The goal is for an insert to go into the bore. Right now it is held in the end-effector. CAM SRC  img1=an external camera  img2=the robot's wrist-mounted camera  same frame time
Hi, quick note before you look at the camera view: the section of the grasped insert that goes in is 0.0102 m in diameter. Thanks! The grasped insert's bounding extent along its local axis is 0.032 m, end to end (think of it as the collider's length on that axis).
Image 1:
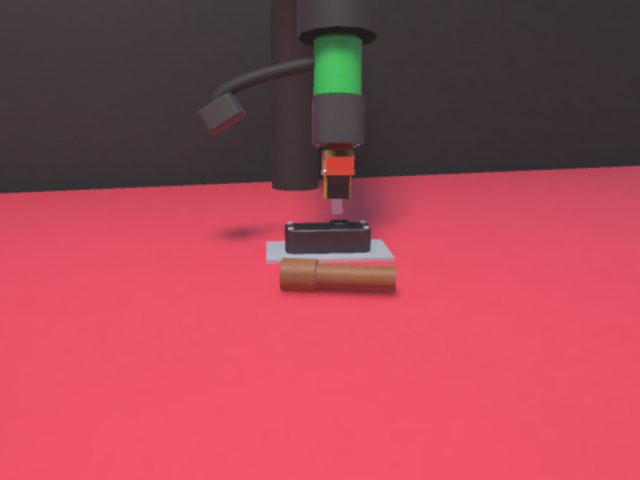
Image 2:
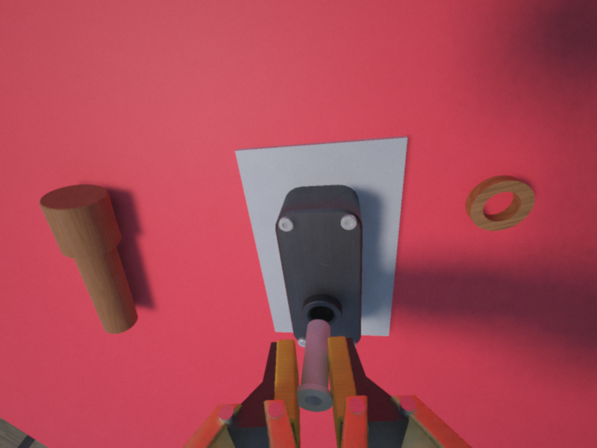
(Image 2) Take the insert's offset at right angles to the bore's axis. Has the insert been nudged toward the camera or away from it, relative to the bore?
Toward it
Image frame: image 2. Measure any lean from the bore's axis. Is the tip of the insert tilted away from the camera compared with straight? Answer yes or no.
yes
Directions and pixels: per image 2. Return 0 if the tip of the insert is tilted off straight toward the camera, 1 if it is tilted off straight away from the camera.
1
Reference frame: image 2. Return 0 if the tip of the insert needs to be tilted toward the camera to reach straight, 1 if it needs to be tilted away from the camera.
0
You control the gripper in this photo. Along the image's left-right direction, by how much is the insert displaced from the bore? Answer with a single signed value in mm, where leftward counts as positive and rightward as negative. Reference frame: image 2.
+0.9 mm
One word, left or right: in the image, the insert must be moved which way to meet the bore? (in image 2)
right
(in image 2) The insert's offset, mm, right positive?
-0.9 mm
